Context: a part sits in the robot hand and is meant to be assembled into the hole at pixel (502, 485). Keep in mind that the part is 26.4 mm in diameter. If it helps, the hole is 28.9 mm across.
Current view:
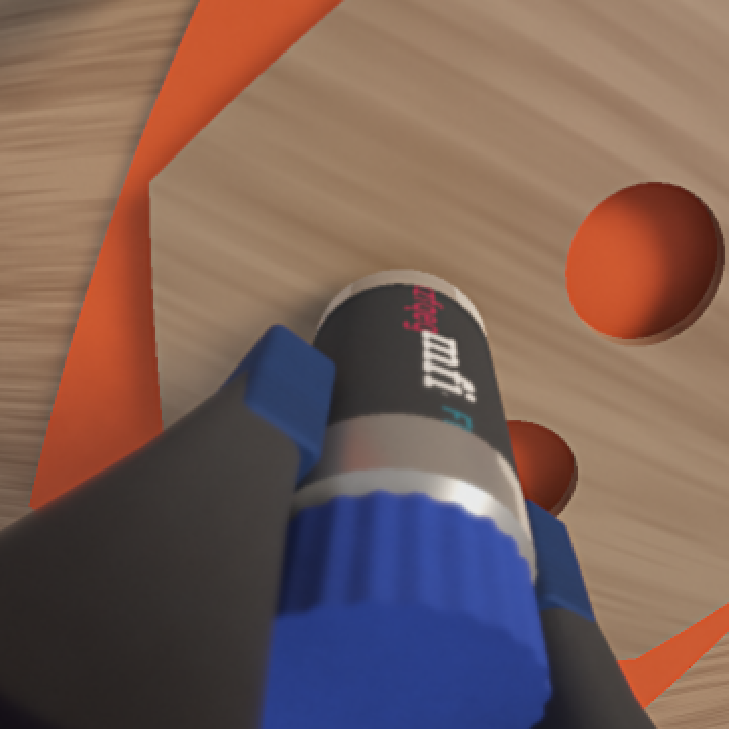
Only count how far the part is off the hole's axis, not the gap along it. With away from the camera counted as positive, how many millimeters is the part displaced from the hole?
-34.4 mm

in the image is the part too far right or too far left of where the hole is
too far left

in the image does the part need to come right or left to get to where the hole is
right
